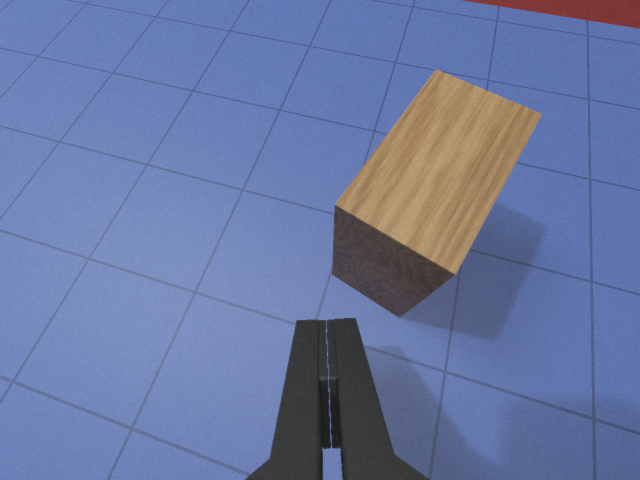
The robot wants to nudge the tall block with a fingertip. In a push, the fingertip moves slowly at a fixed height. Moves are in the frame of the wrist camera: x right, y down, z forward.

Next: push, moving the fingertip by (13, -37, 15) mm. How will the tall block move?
It slides, and turns clockwise by about 20° (seen from above).

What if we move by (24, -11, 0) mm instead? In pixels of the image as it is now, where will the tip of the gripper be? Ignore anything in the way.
(405, 314)

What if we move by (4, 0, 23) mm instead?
(336, 329)
